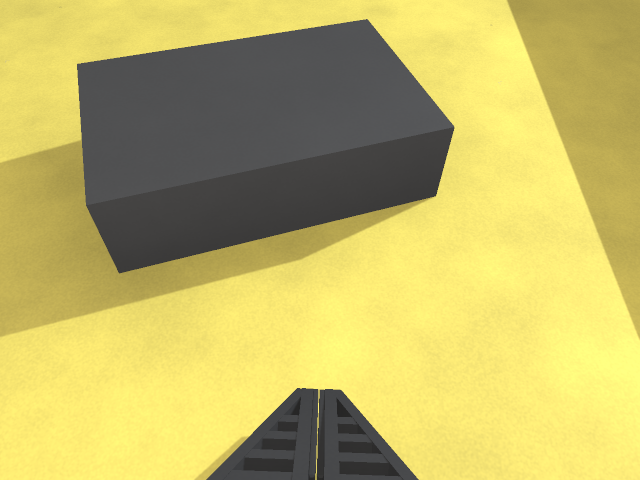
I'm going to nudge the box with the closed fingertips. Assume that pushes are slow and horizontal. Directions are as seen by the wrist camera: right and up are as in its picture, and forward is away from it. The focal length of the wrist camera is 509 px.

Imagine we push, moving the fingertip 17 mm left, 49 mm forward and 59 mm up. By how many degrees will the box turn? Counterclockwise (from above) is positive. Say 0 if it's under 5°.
0

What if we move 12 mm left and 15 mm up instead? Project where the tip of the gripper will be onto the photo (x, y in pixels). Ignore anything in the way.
(267, 339)

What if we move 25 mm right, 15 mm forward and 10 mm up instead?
(414, 348)
